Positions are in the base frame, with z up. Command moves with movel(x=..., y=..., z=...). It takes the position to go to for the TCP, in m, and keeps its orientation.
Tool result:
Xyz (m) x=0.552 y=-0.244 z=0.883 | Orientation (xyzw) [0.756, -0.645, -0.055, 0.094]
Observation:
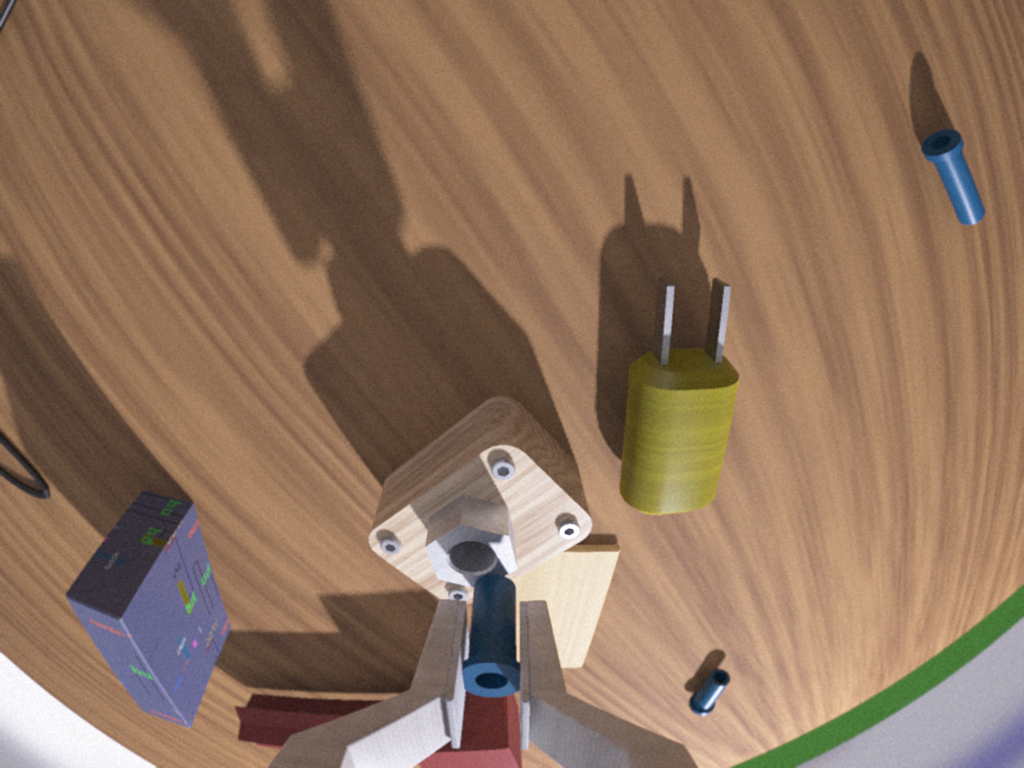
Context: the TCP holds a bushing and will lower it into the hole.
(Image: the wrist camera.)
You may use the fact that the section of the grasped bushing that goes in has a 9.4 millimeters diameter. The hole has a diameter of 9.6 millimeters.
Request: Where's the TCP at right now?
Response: x=0.552 y=-0.244 z=0.883
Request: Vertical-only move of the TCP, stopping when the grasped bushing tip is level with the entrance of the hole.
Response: movel(x=0.552, y=-0.244, z=0.883)
